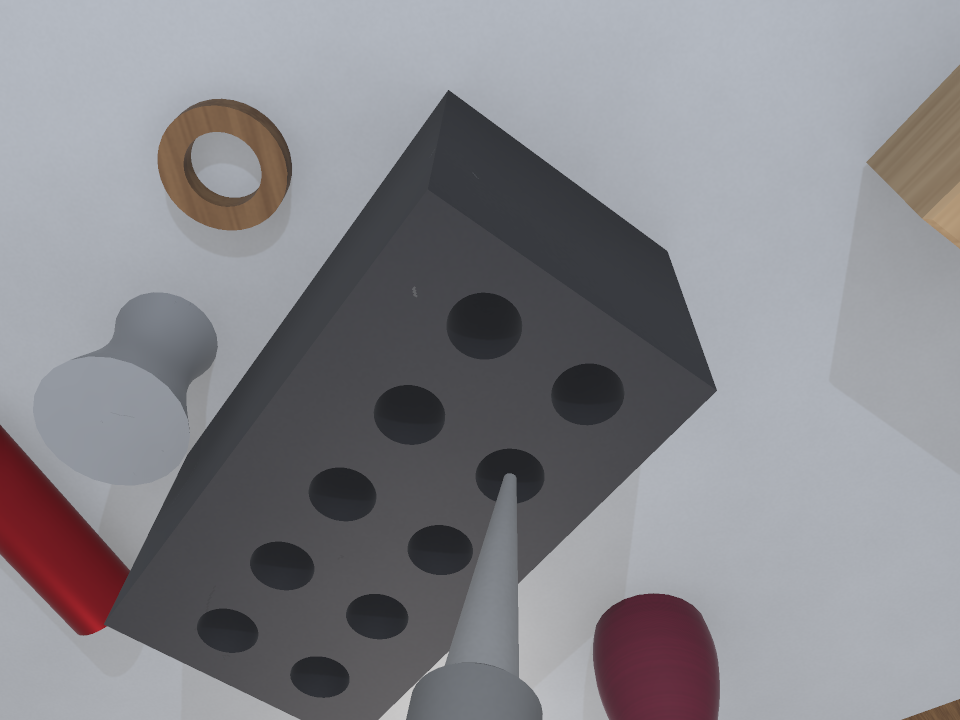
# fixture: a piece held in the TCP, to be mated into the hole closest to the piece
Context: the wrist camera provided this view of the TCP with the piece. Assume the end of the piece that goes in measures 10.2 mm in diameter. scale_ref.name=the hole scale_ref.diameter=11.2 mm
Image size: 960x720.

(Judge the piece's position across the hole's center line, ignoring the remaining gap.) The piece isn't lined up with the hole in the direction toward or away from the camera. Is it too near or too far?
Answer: Too near

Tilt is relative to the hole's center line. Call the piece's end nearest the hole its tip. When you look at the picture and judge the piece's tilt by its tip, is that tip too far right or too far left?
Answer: The tip is too far right.
